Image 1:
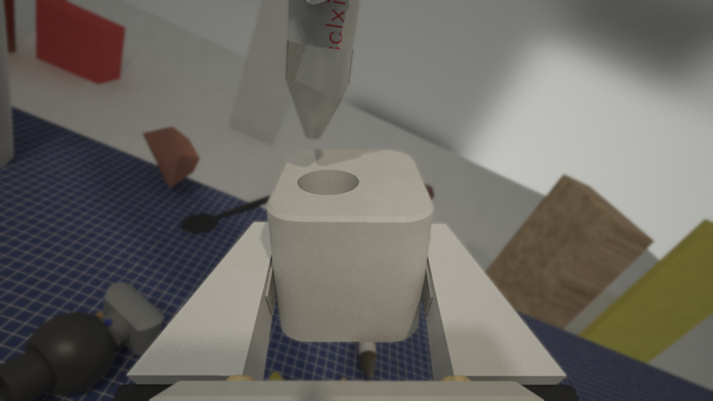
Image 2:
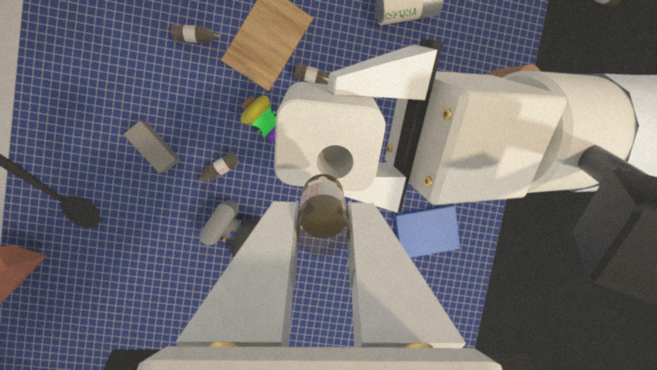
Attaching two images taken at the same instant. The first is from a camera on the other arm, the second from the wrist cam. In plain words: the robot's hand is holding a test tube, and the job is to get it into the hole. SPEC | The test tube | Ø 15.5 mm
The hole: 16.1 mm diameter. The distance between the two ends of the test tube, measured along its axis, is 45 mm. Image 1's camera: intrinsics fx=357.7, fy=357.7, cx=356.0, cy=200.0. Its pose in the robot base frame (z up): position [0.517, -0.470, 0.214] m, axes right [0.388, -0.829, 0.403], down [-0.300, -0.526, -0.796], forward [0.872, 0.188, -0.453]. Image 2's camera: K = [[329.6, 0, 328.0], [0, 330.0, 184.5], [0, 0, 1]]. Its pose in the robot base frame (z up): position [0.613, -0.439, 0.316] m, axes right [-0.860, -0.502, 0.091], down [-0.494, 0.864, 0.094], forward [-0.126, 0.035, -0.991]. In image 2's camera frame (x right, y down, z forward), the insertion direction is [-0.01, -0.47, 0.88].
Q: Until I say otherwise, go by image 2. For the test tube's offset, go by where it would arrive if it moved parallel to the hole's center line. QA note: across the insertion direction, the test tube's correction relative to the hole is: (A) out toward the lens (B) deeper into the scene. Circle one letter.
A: A
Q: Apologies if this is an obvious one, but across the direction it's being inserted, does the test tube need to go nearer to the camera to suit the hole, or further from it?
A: nearer
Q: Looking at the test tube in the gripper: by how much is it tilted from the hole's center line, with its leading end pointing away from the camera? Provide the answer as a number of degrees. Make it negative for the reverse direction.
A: 7
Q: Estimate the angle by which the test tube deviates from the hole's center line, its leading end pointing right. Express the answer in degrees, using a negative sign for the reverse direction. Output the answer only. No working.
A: -1
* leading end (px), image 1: (312, 136)
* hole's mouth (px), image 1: (328, 181)
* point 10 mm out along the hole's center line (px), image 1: (327, 144)
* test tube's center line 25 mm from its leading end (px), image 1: (321, 31)
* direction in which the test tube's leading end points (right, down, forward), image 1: [-0.14, 0.88, 0.45]
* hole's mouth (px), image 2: (335, 162)
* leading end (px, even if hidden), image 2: (322, 180)
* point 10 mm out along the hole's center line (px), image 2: (335, 172)
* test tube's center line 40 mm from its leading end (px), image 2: (323, 226)
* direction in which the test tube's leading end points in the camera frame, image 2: [-0.02, -0.36, 0.93]
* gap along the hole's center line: 10.4 mm
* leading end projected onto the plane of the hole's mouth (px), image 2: (323, 169)
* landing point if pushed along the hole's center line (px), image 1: (314, 173)
